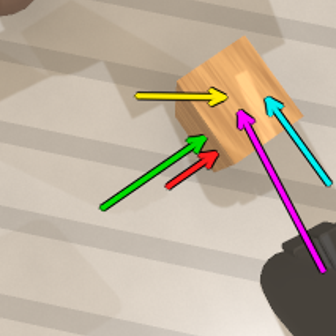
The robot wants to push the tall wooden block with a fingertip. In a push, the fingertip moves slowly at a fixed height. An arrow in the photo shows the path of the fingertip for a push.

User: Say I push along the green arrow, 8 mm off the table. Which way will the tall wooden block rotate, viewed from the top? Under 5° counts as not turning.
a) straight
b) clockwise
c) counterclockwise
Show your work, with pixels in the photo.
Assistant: The push goes from [102, 207] to [203, 138].
In the photo, it goes mostly right.
The center of mass is at [226, 116]. Projected to the push's height, it's at [219, 125].
The push's line passes through the center of mass.
Pushing right, through the center of mass, slides it with almost no turn.
Answer: a
